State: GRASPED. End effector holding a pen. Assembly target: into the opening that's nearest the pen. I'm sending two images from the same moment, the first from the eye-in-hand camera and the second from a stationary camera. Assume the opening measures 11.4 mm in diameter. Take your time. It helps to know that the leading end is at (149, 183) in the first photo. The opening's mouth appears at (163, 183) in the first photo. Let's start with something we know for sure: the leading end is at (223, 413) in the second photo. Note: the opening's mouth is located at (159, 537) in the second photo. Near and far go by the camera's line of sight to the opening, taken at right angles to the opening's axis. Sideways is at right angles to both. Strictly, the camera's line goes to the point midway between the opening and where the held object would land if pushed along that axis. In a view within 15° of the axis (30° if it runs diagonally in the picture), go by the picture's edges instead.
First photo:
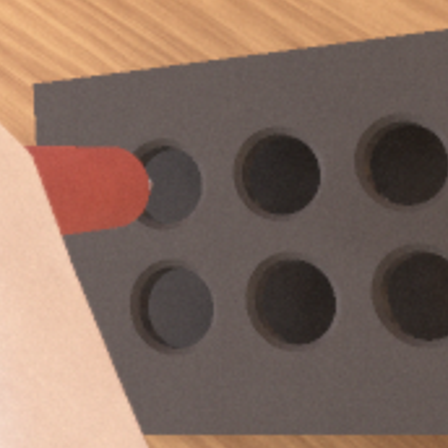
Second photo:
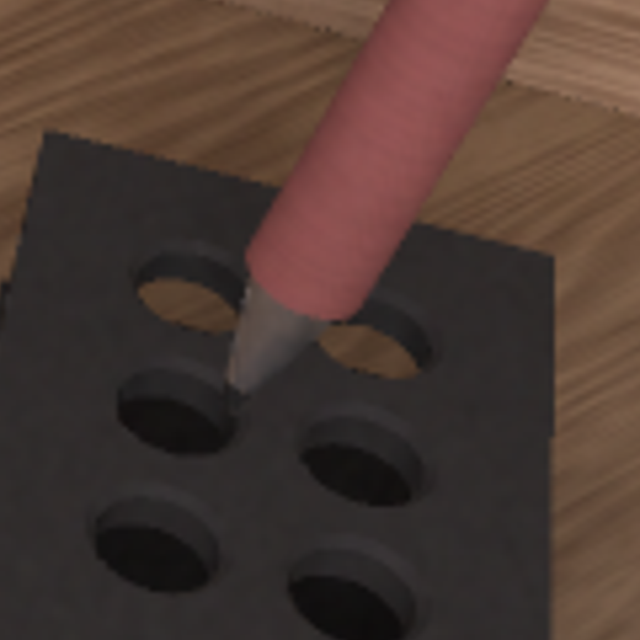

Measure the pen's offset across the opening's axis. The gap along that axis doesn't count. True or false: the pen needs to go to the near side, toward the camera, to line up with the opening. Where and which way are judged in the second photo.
True
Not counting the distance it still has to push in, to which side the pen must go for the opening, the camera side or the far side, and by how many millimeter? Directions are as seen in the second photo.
To the camera side, 3.4 mm.
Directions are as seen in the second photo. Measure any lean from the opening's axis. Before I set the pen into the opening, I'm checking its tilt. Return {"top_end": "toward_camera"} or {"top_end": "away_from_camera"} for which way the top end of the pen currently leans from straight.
{"top_end": "away_from_camera"}
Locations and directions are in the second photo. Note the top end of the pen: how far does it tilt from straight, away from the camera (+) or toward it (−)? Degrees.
5°
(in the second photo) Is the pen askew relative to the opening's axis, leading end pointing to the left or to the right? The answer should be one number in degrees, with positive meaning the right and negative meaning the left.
-8
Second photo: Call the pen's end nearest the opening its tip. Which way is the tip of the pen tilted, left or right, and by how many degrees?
Left, 8 degrees
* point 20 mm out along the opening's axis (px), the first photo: (109, 166)
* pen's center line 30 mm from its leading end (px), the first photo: (74, 189)
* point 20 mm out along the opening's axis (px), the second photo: (218, 379)
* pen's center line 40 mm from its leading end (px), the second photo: (434, 57)
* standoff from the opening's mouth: 1.35 cm
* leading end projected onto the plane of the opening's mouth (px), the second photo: (183, 517)
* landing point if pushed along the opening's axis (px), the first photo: (184, 194)
